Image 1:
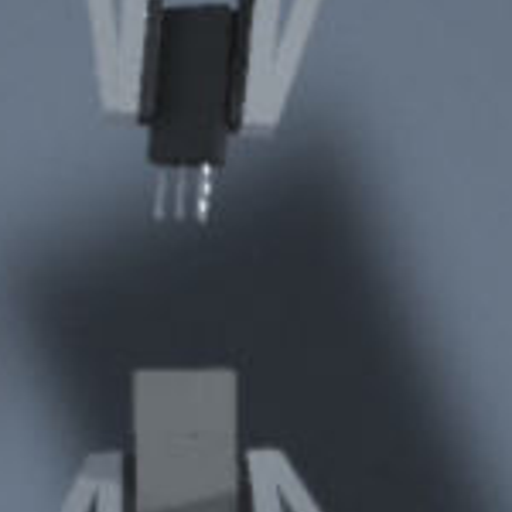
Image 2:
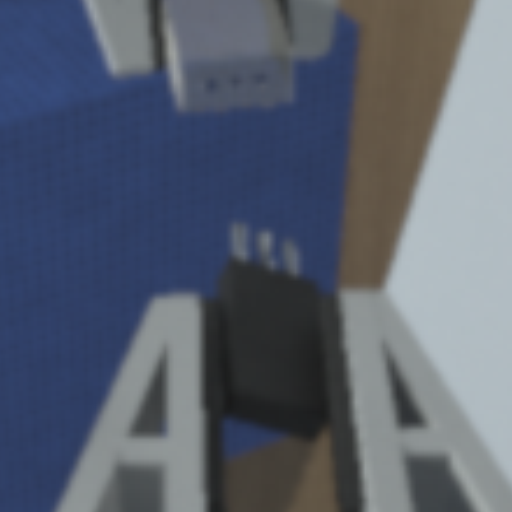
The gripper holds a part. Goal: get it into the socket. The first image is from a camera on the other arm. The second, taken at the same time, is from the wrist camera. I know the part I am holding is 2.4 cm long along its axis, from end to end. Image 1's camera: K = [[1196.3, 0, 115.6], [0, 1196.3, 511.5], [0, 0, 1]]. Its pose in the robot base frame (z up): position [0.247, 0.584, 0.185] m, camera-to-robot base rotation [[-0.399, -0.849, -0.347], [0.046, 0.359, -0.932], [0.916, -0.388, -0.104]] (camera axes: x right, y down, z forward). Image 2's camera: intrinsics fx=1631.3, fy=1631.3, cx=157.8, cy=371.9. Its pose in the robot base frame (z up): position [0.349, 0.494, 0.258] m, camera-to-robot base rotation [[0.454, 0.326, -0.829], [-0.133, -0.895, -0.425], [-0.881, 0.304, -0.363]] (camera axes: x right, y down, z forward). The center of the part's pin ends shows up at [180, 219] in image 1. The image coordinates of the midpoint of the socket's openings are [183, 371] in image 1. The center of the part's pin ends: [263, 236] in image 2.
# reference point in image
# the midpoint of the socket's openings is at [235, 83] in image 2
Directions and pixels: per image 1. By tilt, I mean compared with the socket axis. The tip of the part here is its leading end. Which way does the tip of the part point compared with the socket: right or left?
Left
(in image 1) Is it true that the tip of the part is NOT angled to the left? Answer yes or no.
no
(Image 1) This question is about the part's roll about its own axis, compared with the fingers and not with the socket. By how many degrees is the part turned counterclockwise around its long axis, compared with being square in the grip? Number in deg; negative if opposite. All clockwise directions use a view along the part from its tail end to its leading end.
-24
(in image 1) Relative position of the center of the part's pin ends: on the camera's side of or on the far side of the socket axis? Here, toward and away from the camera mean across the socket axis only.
far side
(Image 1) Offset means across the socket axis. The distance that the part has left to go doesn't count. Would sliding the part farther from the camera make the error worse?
Yes
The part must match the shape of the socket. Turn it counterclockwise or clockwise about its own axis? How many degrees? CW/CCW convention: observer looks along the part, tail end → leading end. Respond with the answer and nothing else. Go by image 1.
24 degrees counterclockwise
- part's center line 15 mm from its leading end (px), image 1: [192, 91]
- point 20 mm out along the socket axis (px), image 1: [180, 196]
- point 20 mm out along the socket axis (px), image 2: [268, 203]
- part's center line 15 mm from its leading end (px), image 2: [271, 342]
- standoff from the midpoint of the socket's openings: 18 mm
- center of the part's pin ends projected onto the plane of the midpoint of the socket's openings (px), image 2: [235, 125]
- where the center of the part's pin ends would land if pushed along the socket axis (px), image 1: [183, 374]
